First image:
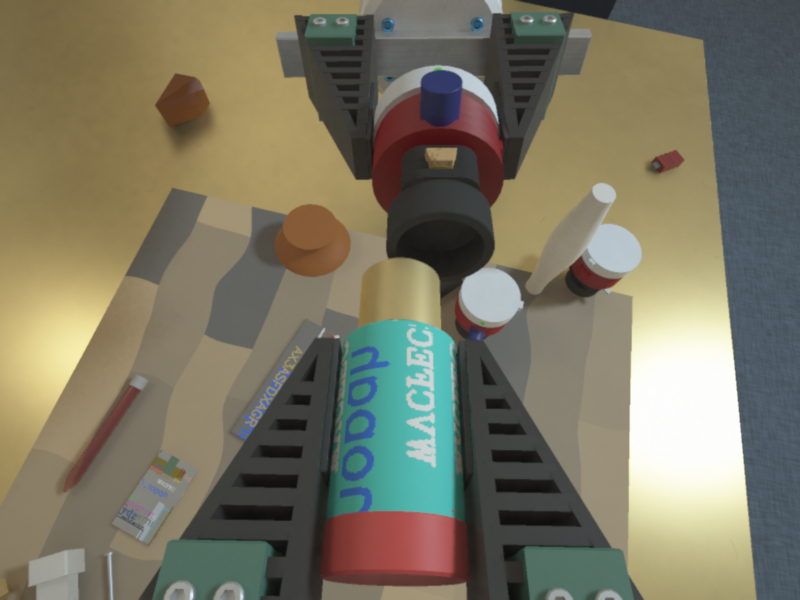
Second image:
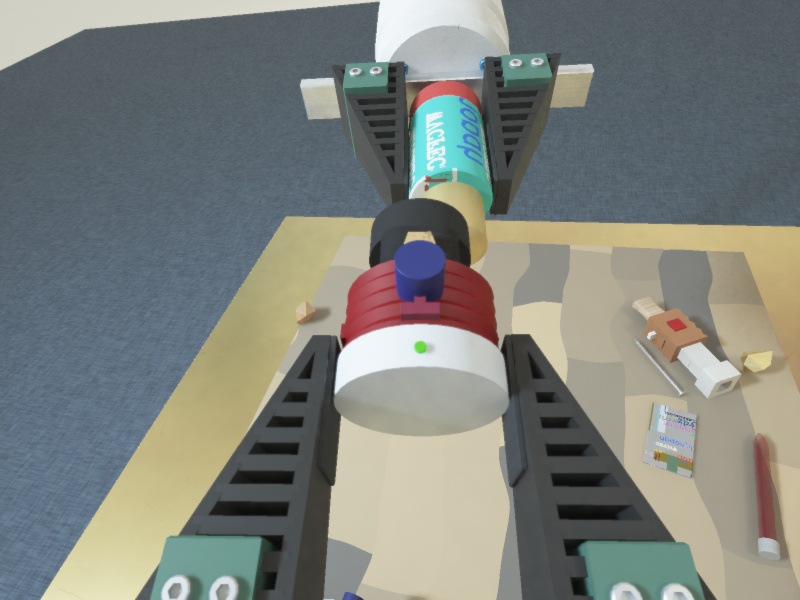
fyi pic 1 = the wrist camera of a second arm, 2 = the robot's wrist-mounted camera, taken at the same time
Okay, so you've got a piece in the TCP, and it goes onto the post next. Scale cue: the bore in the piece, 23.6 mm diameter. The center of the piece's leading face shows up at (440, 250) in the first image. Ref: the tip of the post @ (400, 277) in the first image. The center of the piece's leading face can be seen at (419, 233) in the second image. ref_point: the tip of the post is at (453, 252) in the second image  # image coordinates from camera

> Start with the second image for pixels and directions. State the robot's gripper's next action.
Move the piece 10 mm right and 11 mm away from the camera. Then push it straight on.
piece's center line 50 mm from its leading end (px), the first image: (435, 133)
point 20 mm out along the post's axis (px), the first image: (401, 225)
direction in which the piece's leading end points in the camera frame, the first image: [-0.02, 0.82, -0.57]
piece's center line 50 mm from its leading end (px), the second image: (420, 387)
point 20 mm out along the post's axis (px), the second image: (456, 304)
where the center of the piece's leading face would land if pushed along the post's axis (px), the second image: (419, 230)
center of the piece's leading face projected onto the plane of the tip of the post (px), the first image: (440, 254)
